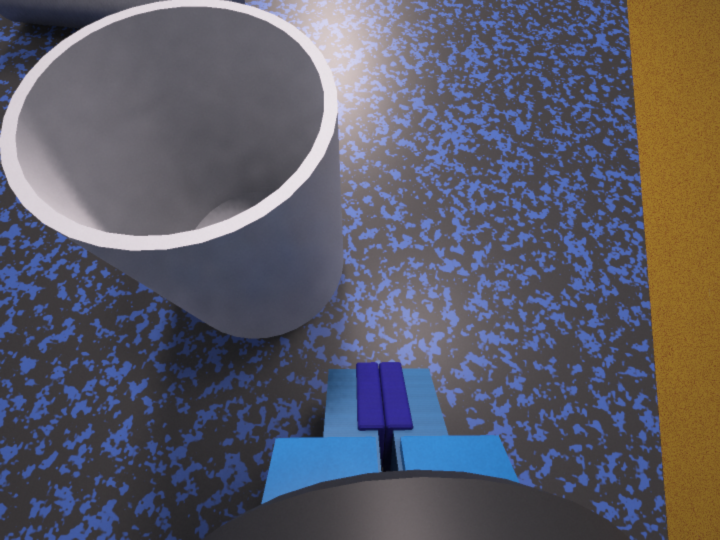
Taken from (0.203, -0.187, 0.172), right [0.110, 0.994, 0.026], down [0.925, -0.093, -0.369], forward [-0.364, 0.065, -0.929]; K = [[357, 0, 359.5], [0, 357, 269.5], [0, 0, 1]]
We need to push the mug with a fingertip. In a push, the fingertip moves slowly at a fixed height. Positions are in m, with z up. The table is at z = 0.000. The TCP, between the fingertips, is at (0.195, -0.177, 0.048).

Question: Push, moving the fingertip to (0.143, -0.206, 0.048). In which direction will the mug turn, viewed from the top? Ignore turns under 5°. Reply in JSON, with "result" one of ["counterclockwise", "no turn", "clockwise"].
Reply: {"result": "no turn"}

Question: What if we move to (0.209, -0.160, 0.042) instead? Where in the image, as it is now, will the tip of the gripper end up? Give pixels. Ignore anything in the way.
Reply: (432, 421)

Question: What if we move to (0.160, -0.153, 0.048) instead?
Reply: (429, 277)

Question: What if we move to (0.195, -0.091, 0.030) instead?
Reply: (590, 362)
